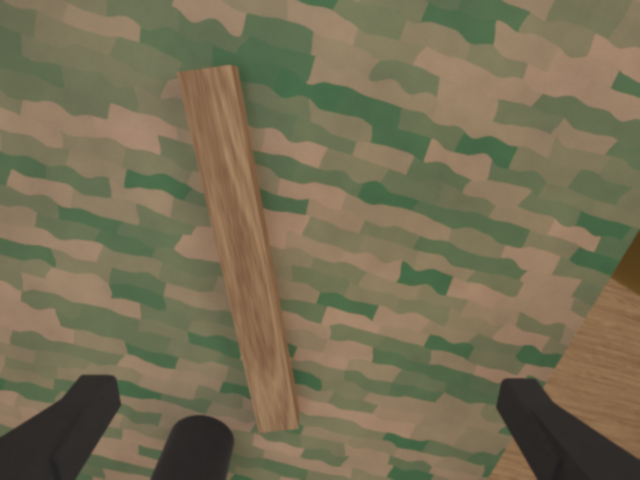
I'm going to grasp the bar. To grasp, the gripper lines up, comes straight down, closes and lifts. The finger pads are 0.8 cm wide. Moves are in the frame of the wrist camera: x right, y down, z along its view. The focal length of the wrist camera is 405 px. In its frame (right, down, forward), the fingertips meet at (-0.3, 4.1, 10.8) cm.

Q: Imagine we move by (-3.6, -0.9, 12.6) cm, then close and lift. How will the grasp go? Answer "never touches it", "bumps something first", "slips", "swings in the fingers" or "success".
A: success
